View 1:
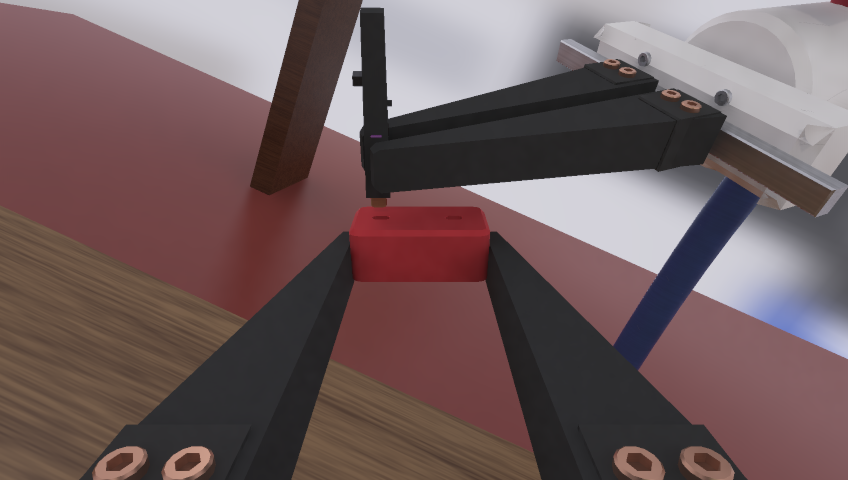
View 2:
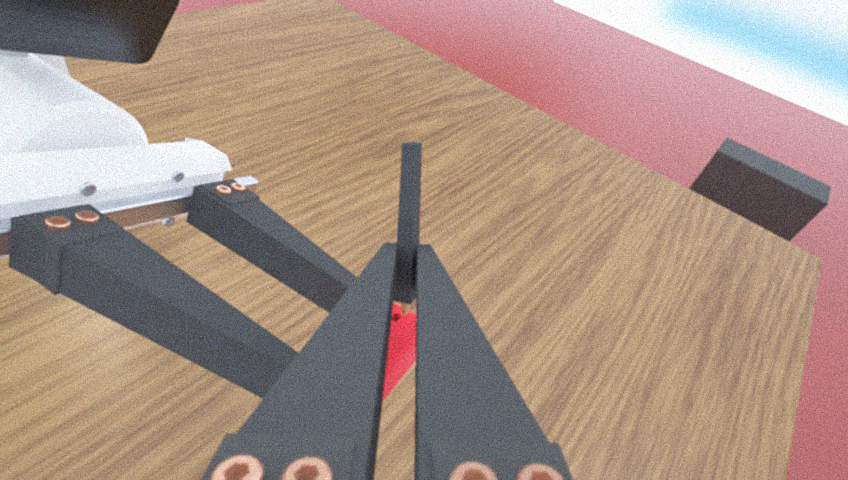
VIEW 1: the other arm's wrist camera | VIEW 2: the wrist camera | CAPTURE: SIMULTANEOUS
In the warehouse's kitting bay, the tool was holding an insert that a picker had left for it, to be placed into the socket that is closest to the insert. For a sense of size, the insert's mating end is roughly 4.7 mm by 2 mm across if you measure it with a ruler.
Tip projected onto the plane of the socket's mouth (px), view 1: [379, 214]

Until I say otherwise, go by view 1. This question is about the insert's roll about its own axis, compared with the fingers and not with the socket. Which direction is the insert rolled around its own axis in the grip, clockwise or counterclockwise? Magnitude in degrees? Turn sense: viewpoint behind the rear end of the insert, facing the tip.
Clockwise, 19°

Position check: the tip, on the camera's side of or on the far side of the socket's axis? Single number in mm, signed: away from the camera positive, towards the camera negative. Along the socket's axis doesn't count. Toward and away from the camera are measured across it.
2

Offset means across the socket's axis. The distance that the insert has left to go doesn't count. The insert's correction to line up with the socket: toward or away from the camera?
Toward
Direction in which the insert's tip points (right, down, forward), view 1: [-0.04, 0.75, 0.66]
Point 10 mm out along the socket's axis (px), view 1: [379, 185]
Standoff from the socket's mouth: 3 mm
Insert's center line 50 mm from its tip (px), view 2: [411, 157]
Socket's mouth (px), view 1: [381, 217]
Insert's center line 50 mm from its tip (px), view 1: [372, 29]
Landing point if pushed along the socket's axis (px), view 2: [402, 319]
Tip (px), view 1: [378, 205]

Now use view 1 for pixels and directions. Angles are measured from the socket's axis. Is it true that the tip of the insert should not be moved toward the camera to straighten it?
No

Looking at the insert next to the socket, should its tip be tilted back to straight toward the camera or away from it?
Its tip should be tilted back toward the camera.
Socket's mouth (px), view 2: [395, 317]

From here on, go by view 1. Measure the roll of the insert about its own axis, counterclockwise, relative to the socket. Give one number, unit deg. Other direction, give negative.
3
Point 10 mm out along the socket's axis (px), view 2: [404, 291]

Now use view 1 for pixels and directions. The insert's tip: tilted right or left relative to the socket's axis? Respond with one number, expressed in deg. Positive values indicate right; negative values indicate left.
0
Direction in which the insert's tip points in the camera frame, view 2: [-0.05, 0.95, 0.32]
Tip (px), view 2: [405, 312]

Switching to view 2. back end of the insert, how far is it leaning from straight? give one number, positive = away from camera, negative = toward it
+2°

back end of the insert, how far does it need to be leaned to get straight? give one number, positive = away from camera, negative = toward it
-2°
